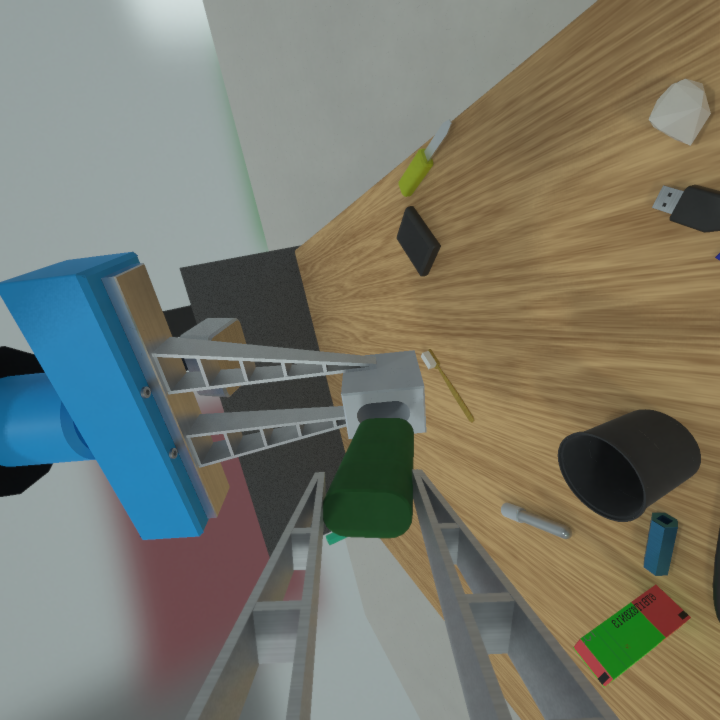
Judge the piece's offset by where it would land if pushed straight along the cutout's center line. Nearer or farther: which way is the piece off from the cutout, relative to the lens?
Nearer

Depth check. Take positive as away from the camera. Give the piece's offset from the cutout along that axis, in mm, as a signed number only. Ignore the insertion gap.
-3

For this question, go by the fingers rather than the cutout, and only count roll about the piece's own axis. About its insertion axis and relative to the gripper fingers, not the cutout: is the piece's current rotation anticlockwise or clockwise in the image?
anticlockwise

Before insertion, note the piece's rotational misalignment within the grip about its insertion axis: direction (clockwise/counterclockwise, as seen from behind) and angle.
Counterclockwise, 3°

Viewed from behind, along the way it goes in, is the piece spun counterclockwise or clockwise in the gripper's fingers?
counterclockwise

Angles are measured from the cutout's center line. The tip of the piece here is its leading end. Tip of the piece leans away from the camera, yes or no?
Yes

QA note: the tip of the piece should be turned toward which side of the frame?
Left

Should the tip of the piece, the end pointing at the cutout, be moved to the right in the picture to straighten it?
No

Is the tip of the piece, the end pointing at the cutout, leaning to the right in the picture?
Yes
